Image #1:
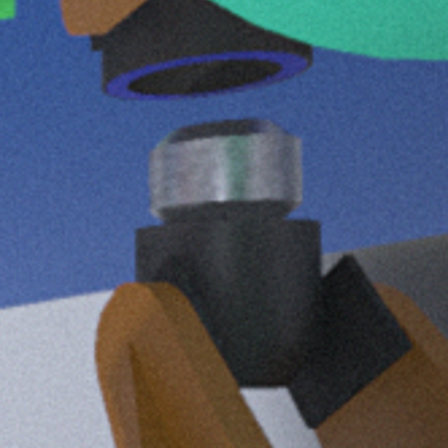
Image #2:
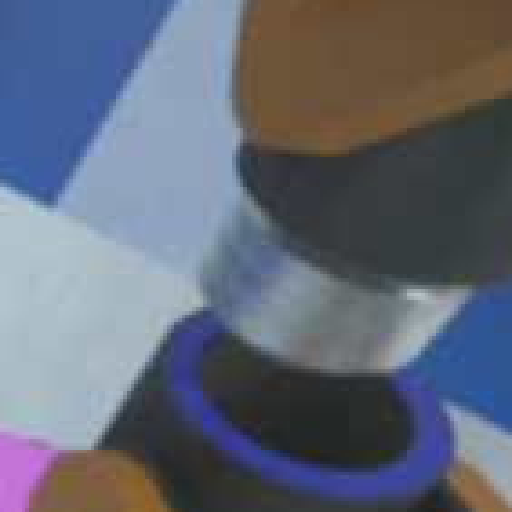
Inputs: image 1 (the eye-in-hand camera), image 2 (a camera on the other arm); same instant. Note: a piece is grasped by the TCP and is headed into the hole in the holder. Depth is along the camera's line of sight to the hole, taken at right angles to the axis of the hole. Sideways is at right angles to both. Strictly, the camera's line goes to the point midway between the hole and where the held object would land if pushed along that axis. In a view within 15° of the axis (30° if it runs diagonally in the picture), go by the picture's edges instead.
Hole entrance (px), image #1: (201, 78)
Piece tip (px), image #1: (221, 128)
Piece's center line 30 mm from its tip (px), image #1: (225, 339)
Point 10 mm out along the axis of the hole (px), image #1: (202, 149)
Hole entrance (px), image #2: (302, 393)
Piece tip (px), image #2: (290, 321)
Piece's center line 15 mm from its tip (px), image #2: (392, 183)
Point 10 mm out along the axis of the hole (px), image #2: (366, 315)
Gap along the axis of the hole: 7 mm
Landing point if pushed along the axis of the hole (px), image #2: (251, 373)
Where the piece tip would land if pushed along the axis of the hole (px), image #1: (220, 82)

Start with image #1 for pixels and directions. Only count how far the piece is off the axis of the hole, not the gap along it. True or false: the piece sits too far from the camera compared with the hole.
True

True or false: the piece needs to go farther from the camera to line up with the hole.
False

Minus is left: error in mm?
2 mm

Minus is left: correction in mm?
-2 mm

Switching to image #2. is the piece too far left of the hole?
yes

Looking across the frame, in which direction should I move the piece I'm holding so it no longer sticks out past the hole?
To the right.
